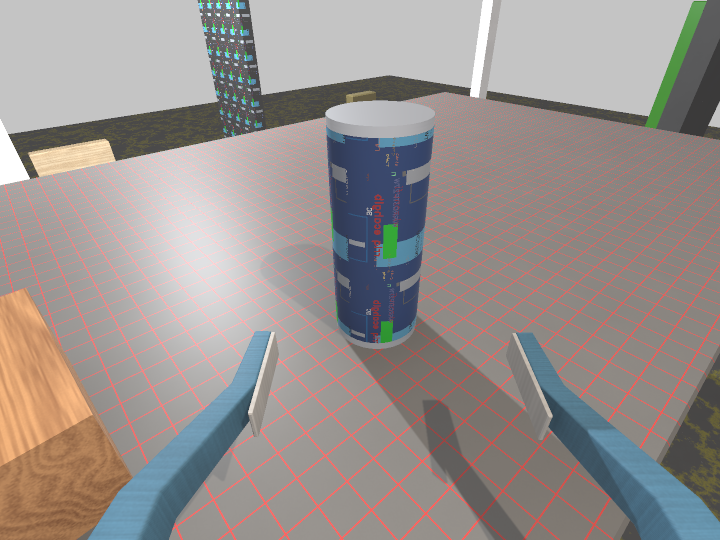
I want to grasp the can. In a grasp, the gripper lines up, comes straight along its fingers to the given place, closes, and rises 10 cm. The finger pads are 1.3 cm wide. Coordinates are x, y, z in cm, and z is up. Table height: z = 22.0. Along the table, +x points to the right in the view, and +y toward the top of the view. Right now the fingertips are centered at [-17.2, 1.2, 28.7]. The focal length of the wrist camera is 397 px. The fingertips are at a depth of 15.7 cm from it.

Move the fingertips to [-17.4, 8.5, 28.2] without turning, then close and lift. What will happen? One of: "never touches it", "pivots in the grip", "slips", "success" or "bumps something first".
slips
